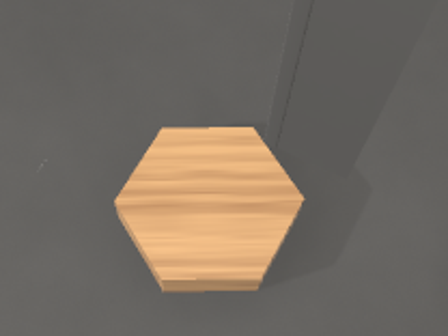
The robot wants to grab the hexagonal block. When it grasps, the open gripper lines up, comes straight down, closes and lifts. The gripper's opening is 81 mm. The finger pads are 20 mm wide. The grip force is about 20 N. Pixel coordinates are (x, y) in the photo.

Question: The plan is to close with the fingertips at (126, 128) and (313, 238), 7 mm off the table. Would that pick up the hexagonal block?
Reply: Yes
